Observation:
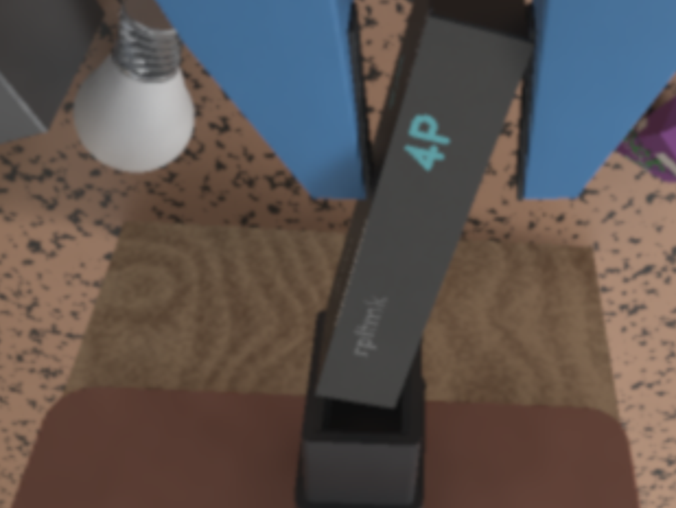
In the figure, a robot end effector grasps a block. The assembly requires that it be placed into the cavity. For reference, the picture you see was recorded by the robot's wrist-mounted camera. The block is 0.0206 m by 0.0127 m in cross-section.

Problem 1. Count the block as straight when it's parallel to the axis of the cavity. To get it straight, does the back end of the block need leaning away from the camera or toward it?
Toward the camera
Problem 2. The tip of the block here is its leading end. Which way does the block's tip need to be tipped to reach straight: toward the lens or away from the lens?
Away from the lens, by 6.7°.
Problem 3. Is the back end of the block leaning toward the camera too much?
No
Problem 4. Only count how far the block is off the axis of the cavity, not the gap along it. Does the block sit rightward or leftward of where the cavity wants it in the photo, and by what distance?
Leftward, 1.3 mm
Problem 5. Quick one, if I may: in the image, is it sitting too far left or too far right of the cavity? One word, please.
left
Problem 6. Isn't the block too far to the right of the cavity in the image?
No
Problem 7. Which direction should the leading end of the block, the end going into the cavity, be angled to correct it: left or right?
right
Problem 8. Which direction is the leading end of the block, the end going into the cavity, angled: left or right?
left
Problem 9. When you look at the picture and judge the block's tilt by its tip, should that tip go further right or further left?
The tip should go further right.
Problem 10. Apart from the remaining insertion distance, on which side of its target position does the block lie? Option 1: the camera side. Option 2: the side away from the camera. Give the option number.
1
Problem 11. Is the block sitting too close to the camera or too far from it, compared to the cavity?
Too close
